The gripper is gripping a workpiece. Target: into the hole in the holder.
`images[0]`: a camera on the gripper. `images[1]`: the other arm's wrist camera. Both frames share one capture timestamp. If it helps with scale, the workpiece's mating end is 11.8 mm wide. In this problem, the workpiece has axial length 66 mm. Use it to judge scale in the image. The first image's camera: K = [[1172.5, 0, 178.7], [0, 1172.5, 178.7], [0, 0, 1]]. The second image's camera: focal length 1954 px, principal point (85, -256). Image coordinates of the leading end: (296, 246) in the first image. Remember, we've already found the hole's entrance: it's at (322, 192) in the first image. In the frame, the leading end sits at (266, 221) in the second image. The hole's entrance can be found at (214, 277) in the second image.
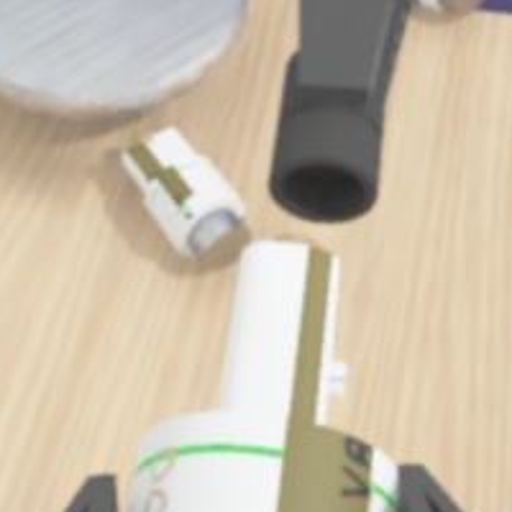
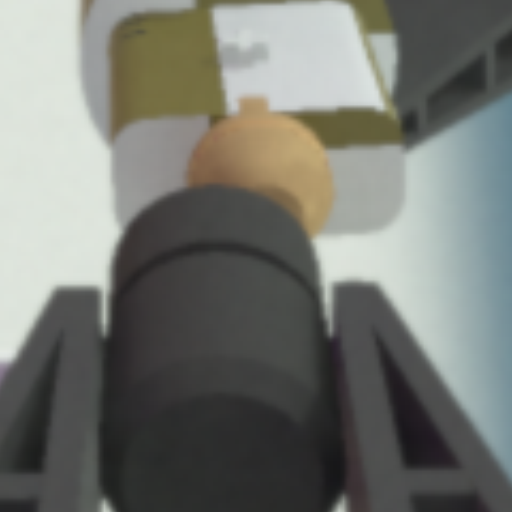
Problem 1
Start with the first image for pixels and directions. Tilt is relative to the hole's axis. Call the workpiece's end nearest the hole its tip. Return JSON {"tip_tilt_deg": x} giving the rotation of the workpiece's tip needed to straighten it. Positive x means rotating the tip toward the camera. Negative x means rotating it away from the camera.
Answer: {"tip_tilt_deg": -2}
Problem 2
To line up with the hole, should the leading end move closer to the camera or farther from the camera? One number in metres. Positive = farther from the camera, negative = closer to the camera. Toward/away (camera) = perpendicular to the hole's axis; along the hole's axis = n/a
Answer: 0.0040
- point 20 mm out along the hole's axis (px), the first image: (307, 315)
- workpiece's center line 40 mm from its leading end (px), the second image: (230, 24)
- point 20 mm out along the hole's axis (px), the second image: (210, 152)
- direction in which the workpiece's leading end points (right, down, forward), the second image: [0.00, 0.25, -0.97]
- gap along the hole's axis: 0.0124 m
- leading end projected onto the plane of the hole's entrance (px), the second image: (273, 304)
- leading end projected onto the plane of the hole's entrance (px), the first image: (305, 172)
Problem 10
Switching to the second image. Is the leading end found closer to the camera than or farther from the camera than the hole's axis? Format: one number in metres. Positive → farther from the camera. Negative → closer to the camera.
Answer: 0.0024
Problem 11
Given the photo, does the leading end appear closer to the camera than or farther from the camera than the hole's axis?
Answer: farther
